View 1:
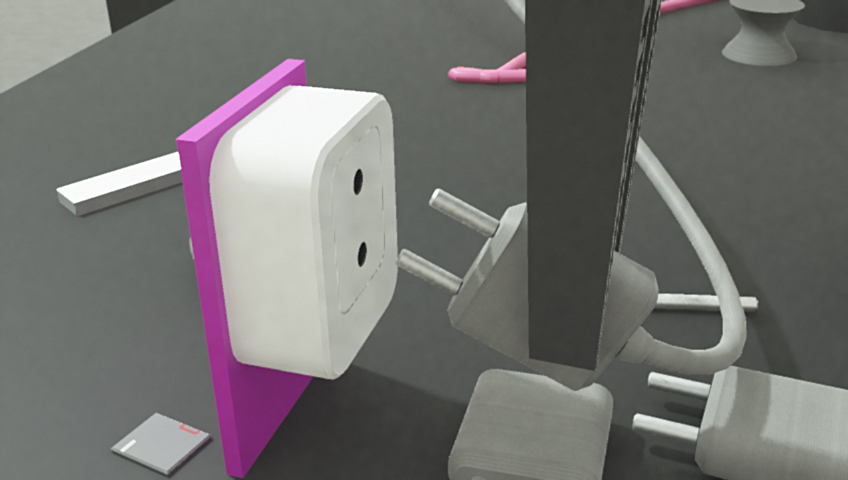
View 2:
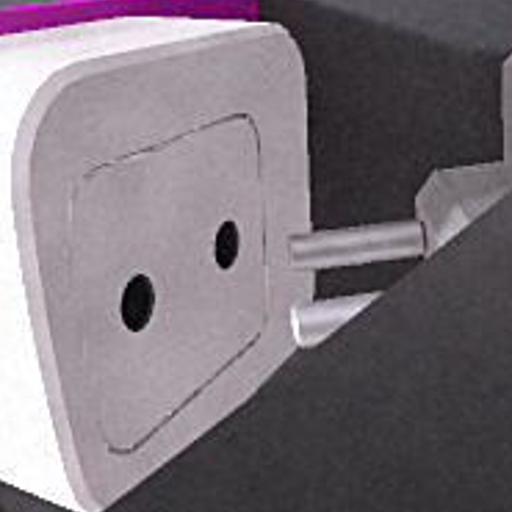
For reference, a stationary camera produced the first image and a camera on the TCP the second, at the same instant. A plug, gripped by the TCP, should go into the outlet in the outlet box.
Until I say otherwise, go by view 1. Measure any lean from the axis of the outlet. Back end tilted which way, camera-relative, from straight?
Away from the camera.
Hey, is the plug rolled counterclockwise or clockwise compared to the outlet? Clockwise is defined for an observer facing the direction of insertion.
Counterclockwise
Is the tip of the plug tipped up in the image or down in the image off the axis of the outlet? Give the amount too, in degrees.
Up, 21 degrees
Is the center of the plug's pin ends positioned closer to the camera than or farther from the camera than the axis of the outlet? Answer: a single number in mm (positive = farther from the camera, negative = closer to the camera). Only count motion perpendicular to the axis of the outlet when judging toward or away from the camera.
0.4
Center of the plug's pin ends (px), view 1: (415, 226)
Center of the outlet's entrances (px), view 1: (360, 218)
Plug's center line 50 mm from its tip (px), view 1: (604, 328)
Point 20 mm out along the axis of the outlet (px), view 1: (442, 229)
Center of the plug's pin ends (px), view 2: (291, 286)
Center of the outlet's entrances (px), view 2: (185, 271)
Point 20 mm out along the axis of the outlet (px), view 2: (345, 299)
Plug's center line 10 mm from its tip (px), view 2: (382, 274)
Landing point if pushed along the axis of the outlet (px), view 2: (187, 268)
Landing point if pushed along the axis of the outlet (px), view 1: (360, 219)
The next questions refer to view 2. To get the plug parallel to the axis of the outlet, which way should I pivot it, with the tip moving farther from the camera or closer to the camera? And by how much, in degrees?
Farther, 23 degrees
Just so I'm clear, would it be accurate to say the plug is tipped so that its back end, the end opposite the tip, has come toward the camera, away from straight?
No
